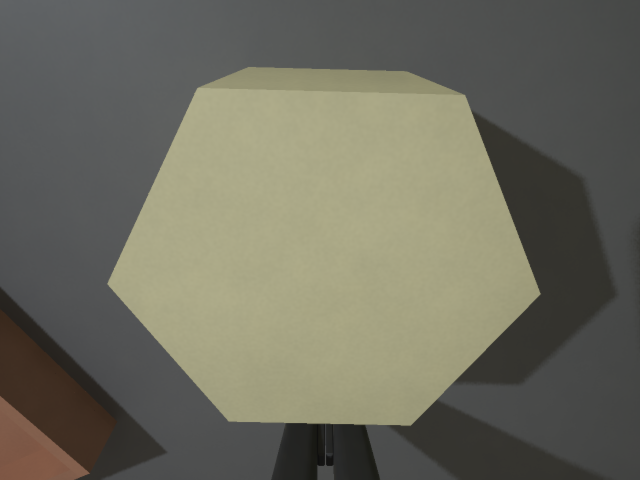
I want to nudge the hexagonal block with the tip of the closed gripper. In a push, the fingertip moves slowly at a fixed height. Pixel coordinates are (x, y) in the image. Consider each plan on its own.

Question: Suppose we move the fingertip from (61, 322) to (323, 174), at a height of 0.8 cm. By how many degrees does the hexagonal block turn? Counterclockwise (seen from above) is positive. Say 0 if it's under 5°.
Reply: -21

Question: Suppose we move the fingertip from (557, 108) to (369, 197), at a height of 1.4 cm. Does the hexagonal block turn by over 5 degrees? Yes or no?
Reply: No

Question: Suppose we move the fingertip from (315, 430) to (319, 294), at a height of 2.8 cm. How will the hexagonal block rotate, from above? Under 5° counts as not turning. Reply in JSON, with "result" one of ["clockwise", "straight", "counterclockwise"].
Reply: {"result": "straight"}
